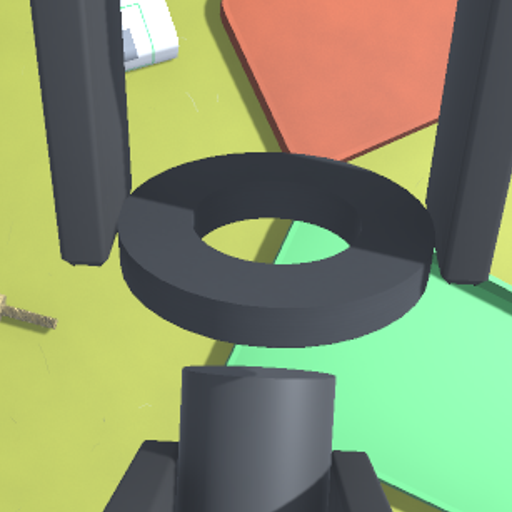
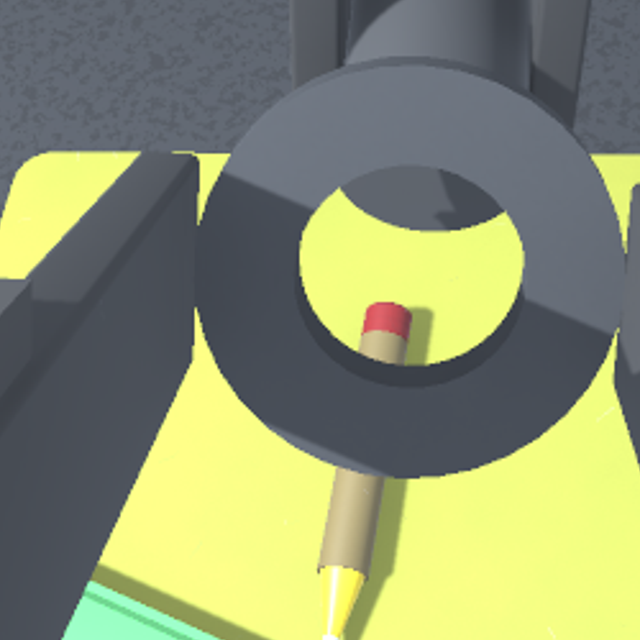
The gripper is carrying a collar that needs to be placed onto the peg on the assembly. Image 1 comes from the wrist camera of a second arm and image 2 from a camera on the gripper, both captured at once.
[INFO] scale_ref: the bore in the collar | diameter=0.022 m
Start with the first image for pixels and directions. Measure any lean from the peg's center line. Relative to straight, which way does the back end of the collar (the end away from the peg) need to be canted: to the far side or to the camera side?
Far side
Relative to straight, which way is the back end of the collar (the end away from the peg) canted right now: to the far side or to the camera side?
Camera side
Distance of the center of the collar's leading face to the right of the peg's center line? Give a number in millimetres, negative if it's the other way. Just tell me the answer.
1.3
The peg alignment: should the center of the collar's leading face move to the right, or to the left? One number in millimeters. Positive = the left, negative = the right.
1.3
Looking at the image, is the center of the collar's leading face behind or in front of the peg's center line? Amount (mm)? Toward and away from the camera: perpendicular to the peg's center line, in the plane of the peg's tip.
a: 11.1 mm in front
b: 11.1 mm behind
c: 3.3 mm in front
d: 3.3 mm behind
c
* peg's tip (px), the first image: [259, 371]
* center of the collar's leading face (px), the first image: [274, 258]
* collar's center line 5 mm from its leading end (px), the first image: [276, 224]
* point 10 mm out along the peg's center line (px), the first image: [263, 299]
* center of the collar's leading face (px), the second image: [411, 260]
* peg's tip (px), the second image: [430, 168]
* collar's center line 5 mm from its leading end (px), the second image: [410, 275]
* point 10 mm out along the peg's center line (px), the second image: [426, 239]
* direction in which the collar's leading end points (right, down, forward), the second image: [-0.03, -0.20, 0.98]
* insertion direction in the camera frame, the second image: [0.02, -0.71, 0.71]
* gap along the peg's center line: 15.4 mm
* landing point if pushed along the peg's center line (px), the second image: [419, 146]
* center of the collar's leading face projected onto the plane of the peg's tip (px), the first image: [268, 374]
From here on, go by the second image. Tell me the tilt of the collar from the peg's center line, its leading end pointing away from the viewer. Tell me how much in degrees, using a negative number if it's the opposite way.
34
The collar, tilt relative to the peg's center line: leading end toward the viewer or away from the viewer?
away
